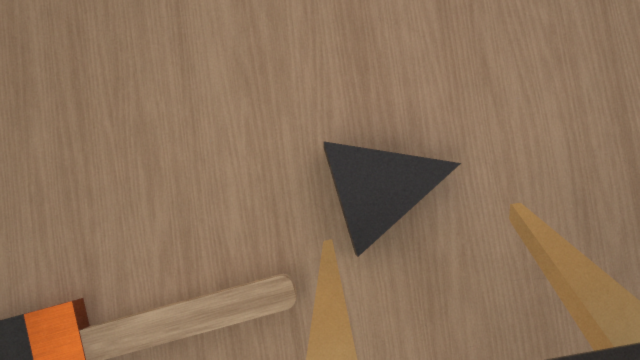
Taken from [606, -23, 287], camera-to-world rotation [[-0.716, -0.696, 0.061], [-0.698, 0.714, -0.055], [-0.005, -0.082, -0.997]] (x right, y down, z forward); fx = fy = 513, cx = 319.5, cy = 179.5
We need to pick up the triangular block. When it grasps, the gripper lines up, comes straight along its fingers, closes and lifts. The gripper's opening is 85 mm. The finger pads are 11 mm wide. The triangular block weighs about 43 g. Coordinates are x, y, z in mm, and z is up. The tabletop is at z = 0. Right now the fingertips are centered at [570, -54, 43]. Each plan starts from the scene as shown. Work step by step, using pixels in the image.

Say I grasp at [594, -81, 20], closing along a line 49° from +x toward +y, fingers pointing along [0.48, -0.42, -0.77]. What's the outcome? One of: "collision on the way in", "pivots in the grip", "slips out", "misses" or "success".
Open fingertips: [335, 164] and [497, 152]
Their height above the table: 20 mm
Way in: a finger hits the triangular block at [334, 179].
Answer: collision on the way in

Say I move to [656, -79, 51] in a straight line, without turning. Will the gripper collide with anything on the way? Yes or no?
Path of the gripper's tip: [421, 228] to [330, 62]
Height above the table: 43 mm to 51 mm
Nothing is in the way.
Answer: No
